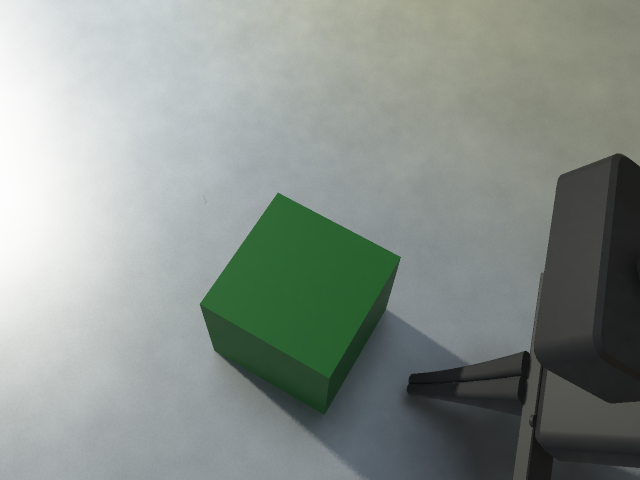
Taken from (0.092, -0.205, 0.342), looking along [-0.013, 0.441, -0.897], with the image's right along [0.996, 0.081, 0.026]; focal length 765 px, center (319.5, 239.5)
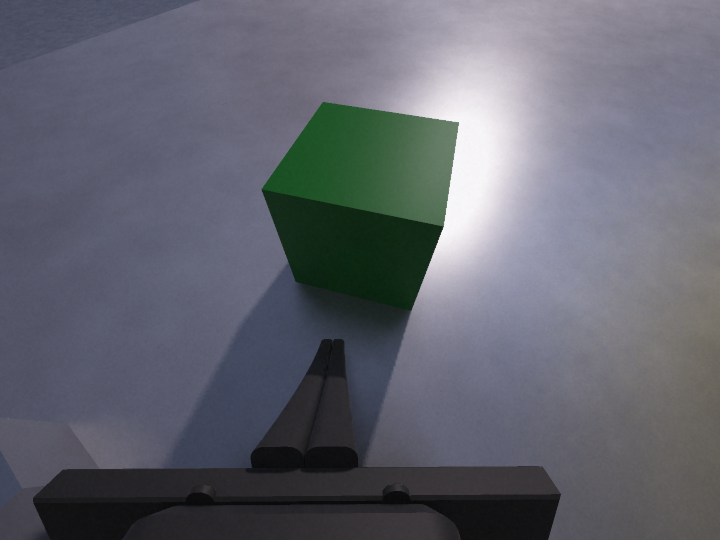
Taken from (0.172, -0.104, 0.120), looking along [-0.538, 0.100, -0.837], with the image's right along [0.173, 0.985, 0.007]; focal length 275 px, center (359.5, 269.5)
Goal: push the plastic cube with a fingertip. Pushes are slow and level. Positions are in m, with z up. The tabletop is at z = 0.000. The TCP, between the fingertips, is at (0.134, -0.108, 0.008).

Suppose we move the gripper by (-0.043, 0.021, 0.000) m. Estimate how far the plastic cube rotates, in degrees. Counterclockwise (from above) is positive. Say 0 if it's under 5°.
0

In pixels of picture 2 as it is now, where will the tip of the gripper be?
(363, 253)

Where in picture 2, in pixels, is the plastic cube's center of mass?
(368, 210)

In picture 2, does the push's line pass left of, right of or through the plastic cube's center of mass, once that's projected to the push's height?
Through it
